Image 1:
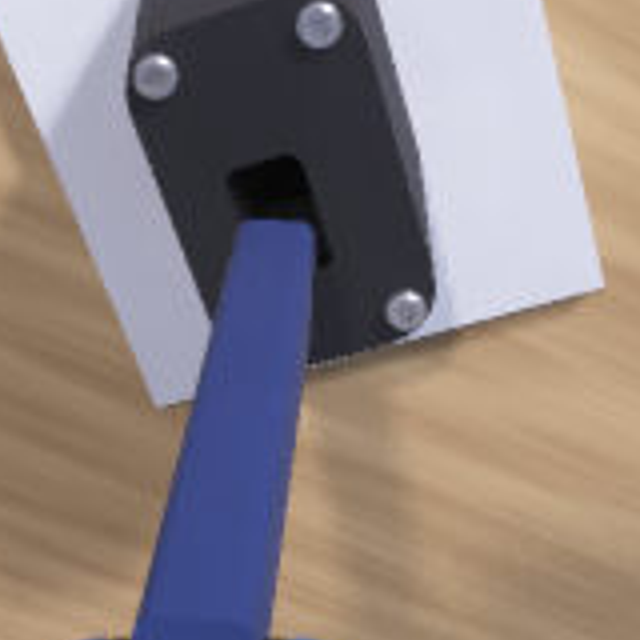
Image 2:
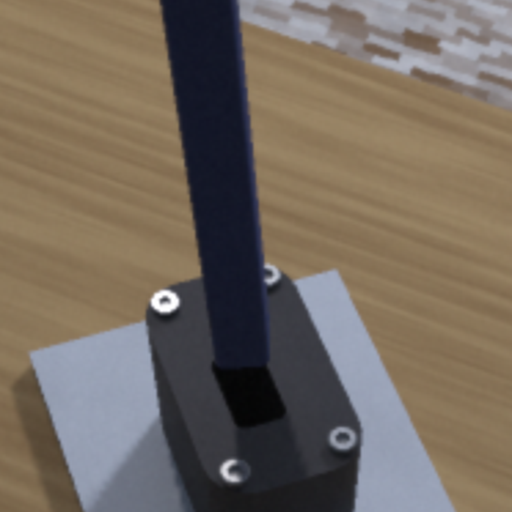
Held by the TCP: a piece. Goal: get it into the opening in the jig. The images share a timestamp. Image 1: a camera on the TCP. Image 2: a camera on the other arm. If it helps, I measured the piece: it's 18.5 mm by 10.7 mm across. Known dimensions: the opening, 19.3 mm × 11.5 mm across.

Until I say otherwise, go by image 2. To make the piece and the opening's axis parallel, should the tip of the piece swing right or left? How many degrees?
3.5 degrees left

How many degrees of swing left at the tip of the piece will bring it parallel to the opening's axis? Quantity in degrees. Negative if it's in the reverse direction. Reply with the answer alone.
3.5

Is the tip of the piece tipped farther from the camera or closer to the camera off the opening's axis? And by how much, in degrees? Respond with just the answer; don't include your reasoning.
9.0 degrees closer

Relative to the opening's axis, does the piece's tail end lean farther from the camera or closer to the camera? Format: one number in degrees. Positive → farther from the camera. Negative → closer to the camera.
9.0

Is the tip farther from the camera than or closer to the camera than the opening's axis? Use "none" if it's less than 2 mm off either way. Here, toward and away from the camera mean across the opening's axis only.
none

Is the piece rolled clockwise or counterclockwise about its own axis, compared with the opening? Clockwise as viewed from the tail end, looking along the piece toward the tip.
clockwise

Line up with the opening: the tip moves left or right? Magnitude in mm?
1 mm right
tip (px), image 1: (273,285)
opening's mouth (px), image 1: (279,220)
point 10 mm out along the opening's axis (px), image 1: (279,253)
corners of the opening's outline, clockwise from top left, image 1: (221,173), (298,150), (336,266), (262,287)
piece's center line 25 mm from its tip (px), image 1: (260,356)
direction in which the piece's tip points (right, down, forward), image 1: [0.10, -0.52, 0.85]
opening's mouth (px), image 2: (248,388)
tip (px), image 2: (242,334)
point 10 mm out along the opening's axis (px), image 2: (247,359)
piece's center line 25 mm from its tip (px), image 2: (229,232)
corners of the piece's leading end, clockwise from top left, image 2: (216,303), (268,301), (269,366), (214,368)
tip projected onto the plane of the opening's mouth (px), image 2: (244,389)
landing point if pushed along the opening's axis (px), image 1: (274,222)

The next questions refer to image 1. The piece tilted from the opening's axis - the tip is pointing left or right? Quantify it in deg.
3.6 degrees right

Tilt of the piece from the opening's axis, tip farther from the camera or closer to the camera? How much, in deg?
8.9 degrees farther

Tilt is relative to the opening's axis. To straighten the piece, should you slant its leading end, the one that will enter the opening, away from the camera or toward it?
toward
